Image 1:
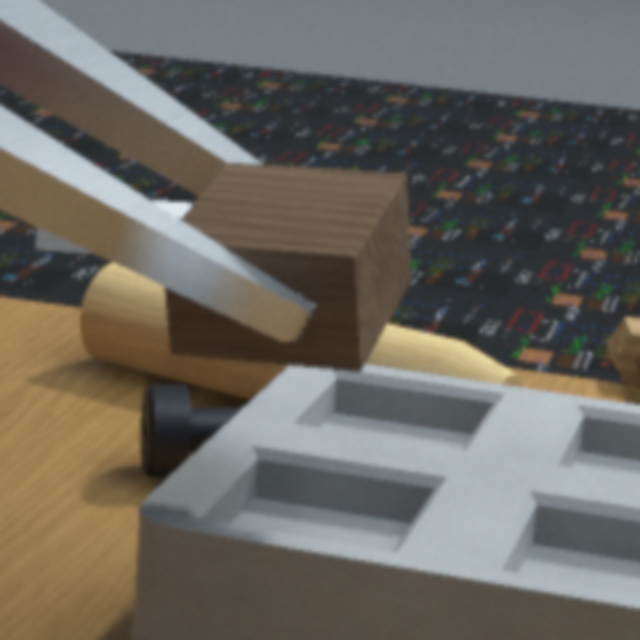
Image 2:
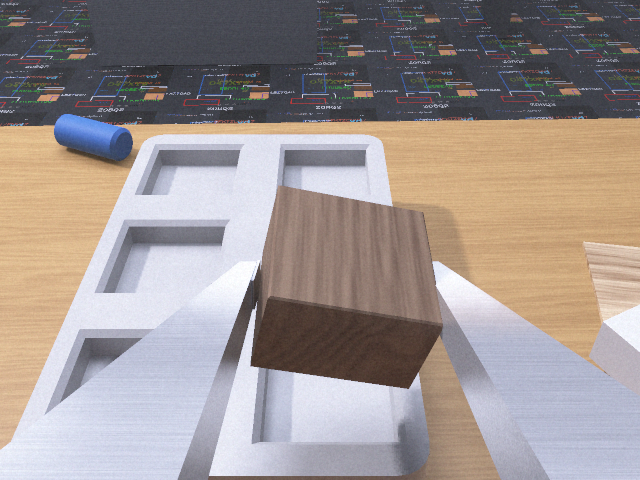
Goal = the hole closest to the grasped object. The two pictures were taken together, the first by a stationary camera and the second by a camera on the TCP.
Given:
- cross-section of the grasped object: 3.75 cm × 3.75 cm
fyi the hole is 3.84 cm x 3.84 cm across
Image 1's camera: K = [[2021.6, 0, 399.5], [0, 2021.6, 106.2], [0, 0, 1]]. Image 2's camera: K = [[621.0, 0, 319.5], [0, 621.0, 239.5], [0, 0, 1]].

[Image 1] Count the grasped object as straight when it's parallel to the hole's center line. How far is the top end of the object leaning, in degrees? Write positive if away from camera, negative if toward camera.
-12°

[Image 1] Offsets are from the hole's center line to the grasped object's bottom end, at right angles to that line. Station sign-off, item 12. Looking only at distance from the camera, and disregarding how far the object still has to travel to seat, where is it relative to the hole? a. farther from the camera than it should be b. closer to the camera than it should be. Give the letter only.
a

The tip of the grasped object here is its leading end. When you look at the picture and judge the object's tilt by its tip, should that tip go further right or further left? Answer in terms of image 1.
The tip should go further left.

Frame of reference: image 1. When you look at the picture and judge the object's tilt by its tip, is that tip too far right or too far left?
The tip is too far right.

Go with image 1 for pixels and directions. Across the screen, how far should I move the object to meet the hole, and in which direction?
7.4 mm to the right

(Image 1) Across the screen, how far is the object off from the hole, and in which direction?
7.4 mm to the left
